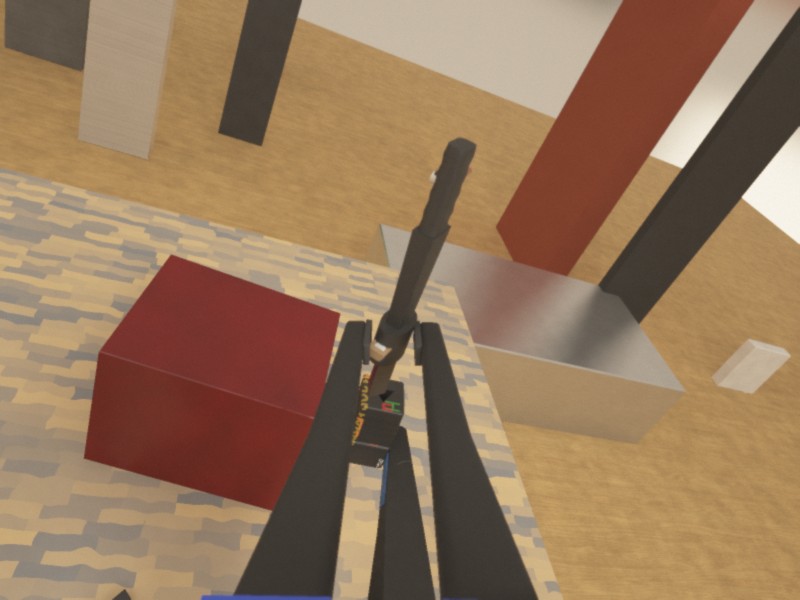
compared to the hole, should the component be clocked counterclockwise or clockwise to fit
counterclockwise

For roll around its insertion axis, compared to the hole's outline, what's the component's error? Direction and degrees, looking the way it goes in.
Clockwise 28.1°

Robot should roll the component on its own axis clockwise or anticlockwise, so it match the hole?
anticlockwise

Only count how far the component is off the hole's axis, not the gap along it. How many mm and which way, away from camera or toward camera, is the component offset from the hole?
23.0 mm toward the camera.

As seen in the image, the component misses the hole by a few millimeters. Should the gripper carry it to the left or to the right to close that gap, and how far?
To the right, 3.6 mm

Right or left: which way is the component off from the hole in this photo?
It's off to the left.

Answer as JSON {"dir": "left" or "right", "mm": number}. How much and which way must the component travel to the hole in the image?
{"dir": "right", "mm": 3.6}
